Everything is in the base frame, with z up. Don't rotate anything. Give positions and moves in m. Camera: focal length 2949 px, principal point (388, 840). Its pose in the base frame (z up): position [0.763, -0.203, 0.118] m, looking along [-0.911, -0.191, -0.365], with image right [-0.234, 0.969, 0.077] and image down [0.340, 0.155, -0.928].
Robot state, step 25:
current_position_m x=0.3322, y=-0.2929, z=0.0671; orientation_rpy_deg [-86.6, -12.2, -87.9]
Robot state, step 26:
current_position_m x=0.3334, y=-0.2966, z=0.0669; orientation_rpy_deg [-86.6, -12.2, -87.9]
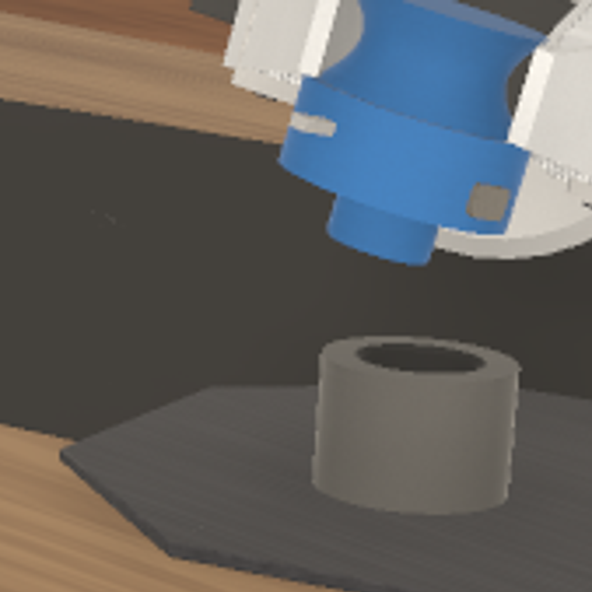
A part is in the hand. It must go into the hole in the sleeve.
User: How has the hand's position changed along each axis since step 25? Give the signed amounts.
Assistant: x=0.0012, y=-0.0037, z=-0.0002
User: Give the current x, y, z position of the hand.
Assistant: x=0.3334, y=-0.2966, z=0.0669
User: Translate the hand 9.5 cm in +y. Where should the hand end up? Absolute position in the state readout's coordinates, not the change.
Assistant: x=0.3334, y=-0.2016, z=0.0669
